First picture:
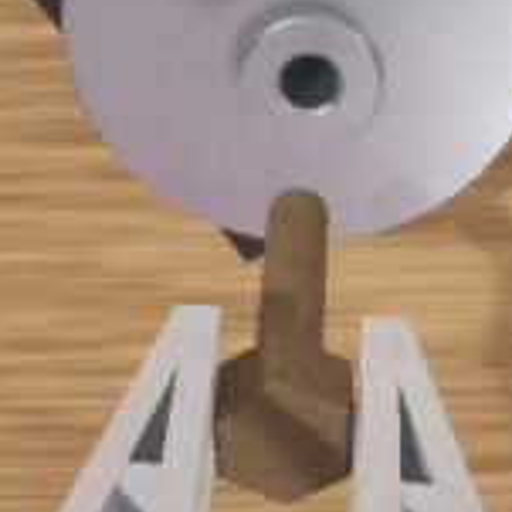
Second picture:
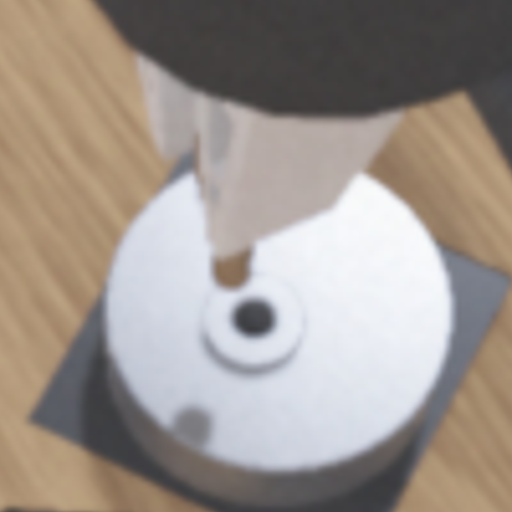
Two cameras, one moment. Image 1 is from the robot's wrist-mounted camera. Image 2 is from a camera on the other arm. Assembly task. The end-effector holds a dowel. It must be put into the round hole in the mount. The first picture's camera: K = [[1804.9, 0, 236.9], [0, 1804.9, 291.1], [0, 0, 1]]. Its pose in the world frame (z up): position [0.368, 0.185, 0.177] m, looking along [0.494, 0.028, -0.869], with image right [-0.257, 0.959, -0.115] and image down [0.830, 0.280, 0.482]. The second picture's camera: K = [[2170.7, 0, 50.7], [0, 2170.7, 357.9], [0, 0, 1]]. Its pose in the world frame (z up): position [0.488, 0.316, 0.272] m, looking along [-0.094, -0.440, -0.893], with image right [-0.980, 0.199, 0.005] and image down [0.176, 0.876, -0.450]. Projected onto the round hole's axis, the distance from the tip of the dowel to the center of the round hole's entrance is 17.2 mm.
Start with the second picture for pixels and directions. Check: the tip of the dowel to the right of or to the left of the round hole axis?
left
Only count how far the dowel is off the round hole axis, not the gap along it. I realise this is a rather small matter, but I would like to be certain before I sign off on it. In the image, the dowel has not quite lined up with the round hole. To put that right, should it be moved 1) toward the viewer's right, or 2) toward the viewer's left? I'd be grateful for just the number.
1
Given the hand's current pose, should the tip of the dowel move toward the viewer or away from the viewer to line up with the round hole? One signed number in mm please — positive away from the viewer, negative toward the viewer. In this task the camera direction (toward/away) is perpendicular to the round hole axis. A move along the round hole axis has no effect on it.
1.9
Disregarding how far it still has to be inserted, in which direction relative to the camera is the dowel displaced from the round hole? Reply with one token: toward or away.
toward
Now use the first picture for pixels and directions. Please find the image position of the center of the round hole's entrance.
[309, 85]
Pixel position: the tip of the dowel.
[298, 214]
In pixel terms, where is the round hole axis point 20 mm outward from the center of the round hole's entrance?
[302, 190]
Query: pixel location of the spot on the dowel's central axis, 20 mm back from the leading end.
[289, 345]
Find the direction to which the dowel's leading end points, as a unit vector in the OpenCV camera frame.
[0.06, -0.55, 0.83]
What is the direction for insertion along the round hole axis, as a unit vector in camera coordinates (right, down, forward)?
[0.06, -0.55, 0.84]
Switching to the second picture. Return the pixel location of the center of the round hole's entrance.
[254, 317]
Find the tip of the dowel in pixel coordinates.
[231, 273]
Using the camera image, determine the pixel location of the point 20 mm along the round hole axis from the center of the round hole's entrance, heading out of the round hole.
[262, 252]
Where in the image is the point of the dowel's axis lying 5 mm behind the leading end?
[232, 256]
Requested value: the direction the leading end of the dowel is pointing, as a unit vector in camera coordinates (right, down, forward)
[0.04, 0.38, 0.93]
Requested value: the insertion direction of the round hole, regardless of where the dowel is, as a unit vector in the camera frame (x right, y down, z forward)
[0.04, 0.38, 0.92]
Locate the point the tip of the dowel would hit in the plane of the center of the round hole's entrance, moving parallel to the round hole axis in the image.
[226, 327]
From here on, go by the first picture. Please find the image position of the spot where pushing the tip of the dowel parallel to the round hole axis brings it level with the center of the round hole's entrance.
[304, 122]
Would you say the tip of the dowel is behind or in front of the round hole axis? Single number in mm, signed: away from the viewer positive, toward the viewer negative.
4.0
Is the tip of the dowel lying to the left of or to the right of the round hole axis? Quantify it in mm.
0.2 mm left
